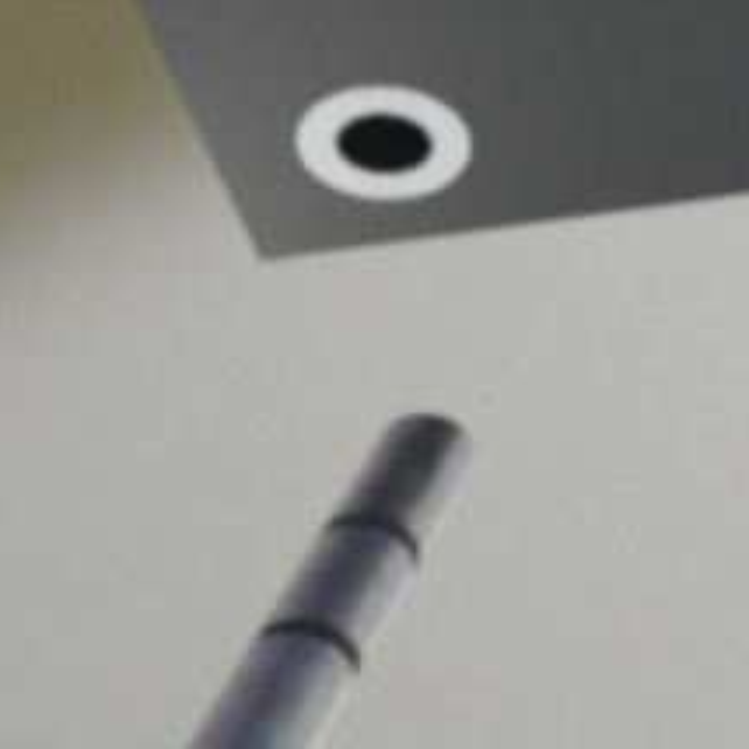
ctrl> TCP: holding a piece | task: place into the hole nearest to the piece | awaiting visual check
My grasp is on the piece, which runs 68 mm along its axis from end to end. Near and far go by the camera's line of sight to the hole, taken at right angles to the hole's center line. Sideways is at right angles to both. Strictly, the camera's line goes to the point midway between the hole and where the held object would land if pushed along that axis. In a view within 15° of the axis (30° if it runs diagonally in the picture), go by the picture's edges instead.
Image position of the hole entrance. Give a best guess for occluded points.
(384, 143)
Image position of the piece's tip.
(435, 436)
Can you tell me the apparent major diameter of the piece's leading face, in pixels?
66 px
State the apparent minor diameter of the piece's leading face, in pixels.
45 px
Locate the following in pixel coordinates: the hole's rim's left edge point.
(335, 136)
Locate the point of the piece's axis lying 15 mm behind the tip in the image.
(320, 632)
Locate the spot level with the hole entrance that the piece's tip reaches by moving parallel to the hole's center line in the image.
(499, 208)
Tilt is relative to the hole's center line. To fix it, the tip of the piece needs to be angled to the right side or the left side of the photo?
It needs to be angled to the left side.
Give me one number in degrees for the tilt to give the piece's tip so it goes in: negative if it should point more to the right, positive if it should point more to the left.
+12.9°
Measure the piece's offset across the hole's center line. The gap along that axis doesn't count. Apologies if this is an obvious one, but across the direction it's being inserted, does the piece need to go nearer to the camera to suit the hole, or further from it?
nearer
